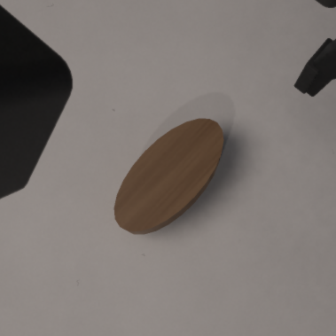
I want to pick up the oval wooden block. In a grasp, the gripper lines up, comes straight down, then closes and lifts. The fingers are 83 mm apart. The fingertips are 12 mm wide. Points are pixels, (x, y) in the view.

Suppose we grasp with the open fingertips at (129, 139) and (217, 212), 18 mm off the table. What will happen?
It's held firmly, and lifts cleanly.
